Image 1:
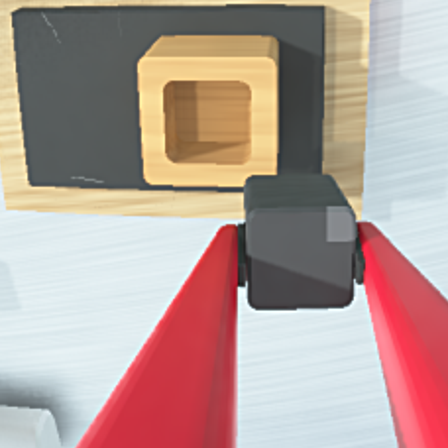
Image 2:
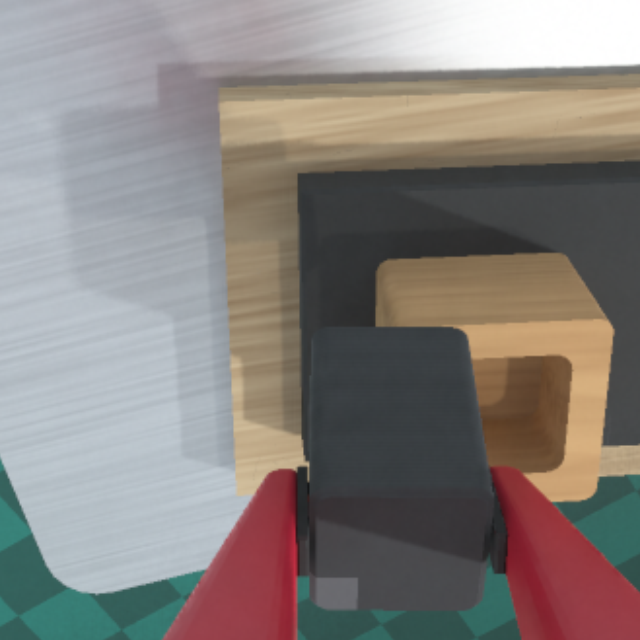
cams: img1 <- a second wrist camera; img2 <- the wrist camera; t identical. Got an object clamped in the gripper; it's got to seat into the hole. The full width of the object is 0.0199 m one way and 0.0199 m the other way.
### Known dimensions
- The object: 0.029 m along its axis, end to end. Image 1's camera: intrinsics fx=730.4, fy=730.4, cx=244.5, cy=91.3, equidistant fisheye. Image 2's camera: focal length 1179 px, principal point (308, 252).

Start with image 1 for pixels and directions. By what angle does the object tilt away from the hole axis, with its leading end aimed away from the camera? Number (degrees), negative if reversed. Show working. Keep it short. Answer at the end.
If it were straight, the object would be seen about 26° from end-on
It's seen about 16° from end-on
Its tail end leans 26 - 16 = 10° toward the camera, so its leading end points away from the camera
Answer: 10

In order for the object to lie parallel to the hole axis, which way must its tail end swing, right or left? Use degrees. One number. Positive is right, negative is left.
-3

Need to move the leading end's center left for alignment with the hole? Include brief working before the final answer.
Leading end at (289, 217), hole at (207, 123)
Gap along the axis ≈ 15.8 mm
Pushed straight in, it lands at (290, 188)
Its miss has a component of 92.9 px right
Scale that way ≈ 4.24 px/mm
Offset = 92.9 / 4.24 = 21.9 mm
Answer: Yes

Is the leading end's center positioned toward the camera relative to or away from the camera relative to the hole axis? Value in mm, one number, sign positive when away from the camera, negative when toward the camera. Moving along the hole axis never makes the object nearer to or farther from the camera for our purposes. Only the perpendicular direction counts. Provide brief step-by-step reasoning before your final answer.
Image 1: leading end at (289, 217), hole at (207, 123)
Image 2: leading end at (387, 383), hole at (500, 417)
Let g be the gap along the axis, d the offset away from image 1's camera, and s the offset to the right in image 1
s ≈ 21.9 mm
In image 1 it looks 13.3 mm out along the axis: 0.34 g + 0.92 d - 0.18 s = 13.3
In image 2 it looks -9.4 mm out along the axis: 0.57 g - 0.7 d - 0.43 s = -9.4
Solving: g = 15.9 mm, d = 12.9 mm
Answer: 12.9
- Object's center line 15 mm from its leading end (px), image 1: (295, 238)
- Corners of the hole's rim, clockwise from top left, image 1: (162, 80), (251, 81), (252, 165), (166, 163)
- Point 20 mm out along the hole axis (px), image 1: (196, 154)
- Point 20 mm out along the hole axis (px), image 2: (533, 497)
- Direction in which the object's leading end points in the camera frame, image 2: [0.01, -0.57, 0.82]
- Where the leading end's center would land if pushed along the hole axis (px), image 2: (372, 326)
